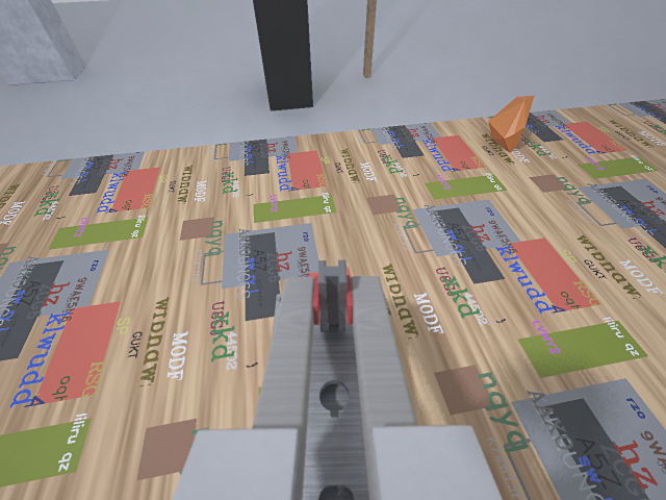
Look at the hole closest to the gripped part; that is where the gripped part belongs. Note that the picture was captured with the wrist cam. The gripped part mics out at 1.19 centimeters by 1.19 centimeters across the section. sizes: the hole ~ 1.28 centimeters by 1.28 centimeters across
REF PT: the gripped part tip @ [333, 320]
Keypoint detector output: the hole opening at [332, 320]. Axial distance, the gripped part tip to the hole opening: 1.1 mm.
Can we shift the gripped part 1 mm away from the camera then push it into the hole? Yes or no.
Yes. It's already straight, so go ahead.
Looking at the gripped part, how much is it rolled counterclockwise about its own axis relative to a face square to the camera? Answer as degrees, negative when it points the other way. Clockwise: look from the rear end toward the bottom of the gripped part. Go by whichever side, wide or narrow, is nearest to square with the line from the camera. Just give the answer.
0
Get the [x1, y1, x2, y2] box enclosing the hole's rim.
[320, 309, 345, 331]
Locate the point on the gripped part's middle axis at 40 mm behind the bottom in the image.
[332, 274]
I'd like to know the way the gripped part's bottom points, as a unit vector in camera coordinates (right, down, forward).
[0.01, 0.66, 0.75]
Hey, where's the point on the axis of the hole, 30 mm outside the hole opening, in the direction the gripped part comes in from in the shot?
[332, 287]
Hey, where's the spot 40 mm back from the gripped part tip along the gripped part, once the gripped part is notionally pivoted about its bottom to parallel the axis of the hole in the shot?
[332, 274]
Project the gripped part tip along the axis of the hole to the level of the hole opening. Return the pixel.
[333, 321]
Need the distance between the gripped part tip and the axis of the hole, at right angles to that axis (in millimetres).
1 mm
